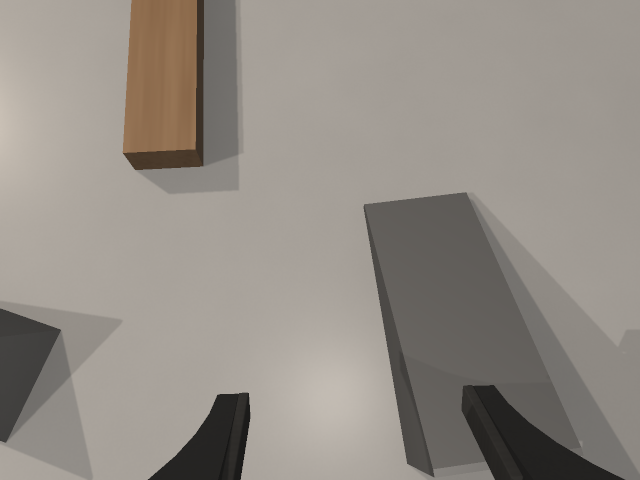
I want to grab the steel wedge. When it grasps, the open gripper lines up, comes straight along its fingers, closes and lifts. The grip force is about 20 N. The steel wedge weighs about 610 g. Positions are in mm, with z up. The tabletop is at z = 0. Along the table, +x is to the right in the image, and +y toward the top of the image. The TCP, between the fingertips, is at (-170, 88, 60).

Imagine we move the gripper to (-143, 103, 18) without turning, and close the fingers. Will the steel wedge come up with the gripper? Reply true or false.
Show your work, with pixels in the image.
Open fingertips: (352, 355) and (505, 351)
Their height above the table: 18 mm
Way in: a finger hits the steel wedge at (561, 404).
Answer: false
